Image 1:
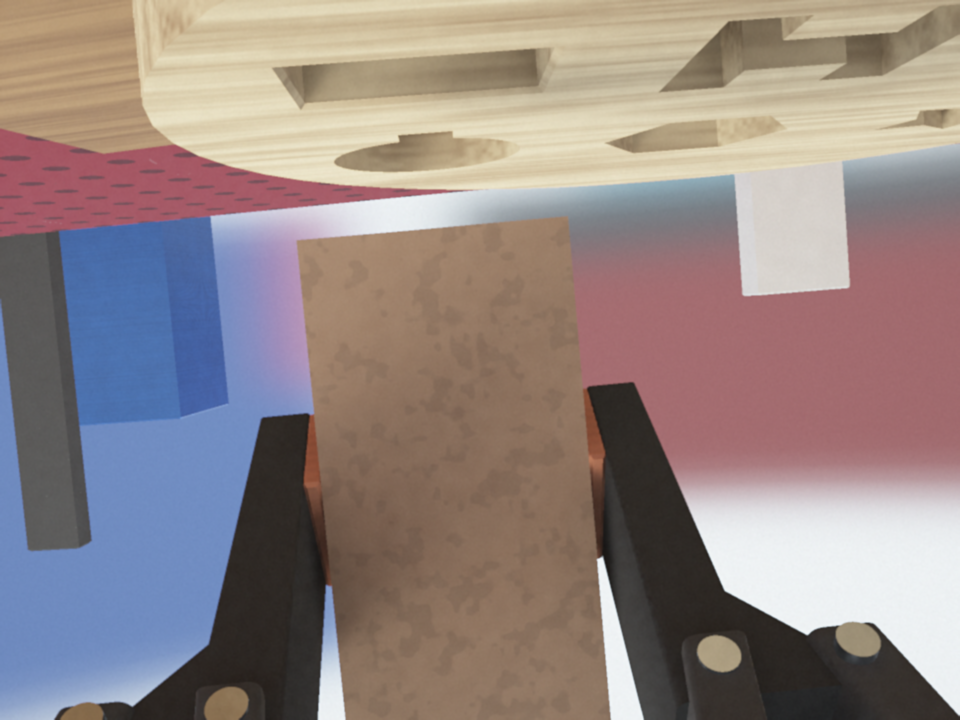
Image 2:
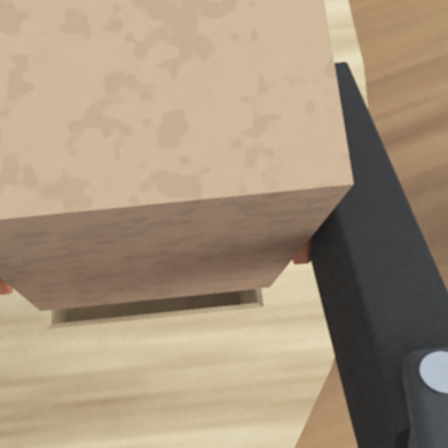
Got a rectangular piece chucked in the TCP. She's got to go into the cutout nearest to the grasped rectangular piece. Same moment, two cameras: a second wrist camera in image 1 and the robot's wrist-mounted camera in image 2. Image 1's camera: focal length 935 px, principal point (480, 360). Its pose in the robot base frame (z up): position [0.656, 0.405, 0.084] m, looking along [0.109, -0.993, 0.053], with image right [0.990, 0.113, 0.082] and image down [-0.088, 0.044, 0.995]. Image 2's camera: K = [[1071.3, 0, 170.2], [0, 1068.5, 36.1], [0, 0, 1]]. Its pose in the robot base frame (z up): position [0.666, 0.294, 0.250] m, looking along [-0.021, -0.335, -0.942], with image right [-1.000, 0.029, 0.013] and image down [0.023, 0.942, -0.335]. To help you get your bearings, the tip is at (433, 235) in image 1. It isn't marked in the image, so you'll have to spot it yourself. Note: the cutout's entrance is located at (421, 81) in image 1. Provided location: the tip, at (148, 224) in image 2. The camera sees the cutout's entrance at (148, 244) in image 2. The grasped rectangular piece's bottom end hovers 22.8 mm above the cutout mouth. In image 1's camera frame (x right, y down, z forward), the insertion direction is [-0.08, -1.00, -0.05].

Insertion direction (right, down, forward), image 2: [-0.01, 0.34, 0.94]
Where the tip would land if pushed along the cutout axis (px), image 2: (149, 245)
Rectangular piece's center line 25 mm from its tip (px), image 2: (145, 195)
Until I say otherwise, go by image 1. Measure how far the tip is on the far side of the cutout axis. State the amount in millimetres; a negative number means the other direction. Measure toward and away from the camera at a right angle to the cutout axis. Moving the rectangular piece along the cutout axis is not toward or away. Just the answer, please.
-0.1
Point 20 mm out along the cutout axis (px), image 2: (148, 226)
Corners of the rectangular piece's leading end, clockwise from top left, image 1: (296, 240), (568, 216), (547, 231), (319, 251)
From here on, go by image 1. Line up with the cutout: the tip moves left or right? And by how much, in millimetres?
0.1 mm right
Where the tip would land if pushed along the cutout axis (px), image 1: (420, 81)
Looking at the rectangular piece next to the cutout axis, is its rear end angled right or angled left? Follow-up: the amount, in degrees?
0.5° right
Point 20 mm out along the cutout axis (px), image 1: (432, 216)
